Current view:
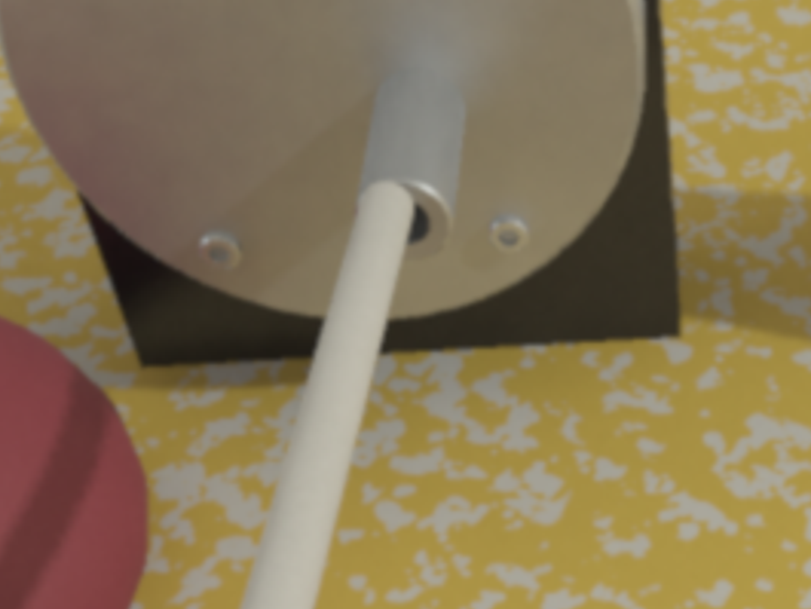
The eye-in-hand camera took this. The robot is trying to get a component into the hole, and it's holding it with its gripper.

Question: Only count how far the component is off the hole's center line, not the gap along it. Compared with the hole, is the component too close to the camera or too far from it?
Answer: Too close
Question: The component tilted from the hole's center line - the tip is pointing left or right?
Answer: Right
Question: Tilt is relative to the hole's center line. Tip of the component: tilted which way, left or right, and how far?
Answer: 3° to the right
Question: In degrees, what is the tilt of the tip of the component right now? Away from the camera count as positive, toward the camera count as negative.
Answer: +2°
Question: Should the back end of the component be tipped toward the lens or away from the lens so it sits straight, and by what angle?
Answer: Away from the lens, 2°
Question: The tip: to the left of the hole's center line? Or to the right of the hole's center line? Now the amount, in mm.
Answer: Left, 2.1 mm
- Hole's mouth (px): x=403, y=222
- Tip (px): x=387, y=204
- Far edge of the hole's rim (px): x=400, y=244
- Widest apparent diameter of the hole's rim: 55 px
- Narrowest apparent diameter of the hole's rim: 44 px
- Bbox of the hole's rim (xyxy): [376, 199, 430, 244]
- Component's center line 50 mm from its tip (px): x=312, y=480
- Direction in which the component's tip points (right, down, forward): [0.01, -0.71, 0.70]
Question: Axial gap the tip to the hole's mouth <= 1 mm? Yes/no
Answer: Yes
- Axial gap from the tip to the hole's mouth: 0.3 mm
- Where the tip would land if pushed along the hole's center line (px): x=388, y=202
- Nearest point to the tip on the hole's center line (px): x=403, y=224
